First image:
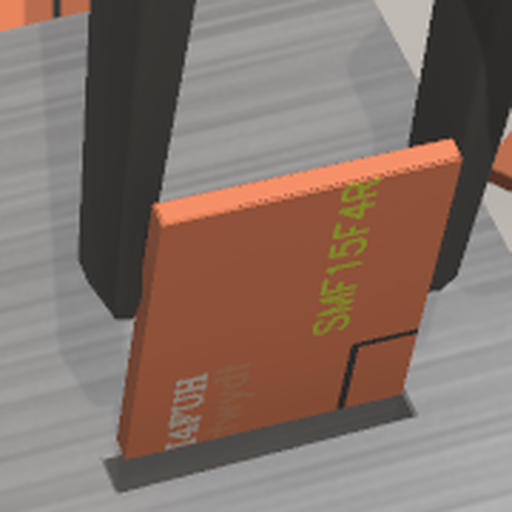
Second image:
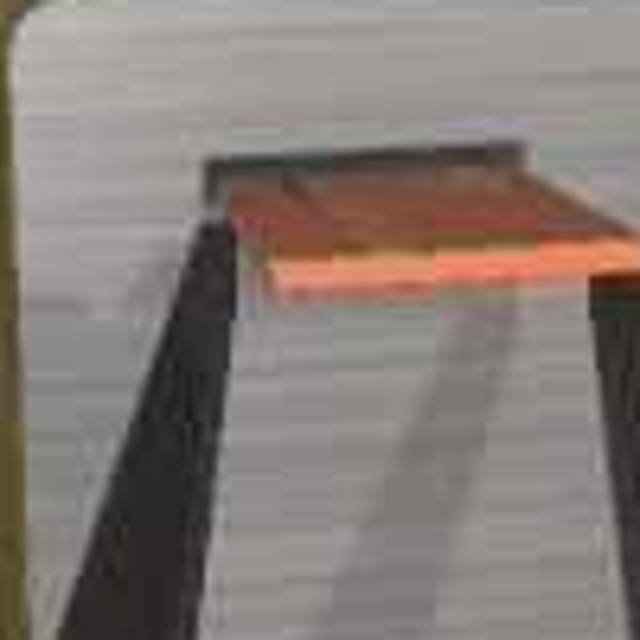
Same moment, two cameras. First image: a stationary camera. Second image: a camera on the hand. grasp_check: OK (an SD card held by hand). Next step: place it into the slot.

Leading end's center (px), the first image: (260, 417)
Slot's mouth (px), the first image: (259, 435)
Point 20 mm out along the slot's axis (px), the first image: (270, 272)
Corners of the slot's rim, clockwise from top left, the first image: (103, 457), (397, 381), (413, 414), (118, 490)
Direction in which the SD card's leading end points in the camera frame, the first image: [-0.08, 0.56, 0.83]
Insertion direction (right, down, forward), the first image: [-0.01, 0.64, 0.77]
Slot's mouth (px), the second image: (366, 173)
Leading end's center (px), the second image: (369, 186)
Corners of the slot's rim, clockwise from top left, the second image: (203, 160), (523, 142), (523, 186), (204, 206)
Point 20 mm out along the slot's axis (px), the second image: (427, 250)
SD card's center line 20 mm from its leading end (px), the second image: (421, 232)
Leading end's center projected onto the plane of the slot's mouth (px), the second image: (364, 180)
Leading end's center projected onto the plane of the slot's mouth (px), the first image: (259, 430)
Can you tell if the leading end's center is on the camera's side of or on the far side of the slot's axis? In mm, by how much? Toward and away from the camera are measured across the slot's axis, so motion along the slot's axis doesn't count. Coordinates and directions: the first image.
0.5 mm to the far side
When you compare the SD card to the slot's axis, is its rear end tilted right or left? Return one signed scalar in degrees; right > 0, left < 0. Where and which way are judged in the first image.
4
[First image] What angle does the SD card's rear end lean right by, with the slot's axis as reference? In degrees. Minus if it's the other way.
4
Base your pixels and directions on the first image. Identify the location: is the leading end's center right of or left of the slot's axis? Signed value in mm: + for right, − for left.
-0.1
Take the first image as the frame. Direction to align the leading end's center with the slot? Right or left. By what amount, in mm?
0.1 mm right
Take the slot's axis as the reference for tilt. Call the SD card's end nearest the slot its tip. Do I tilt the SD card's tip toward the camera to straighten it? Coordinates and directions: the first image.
Yes.
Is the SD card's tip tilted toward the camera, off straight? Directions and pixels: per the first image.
No.
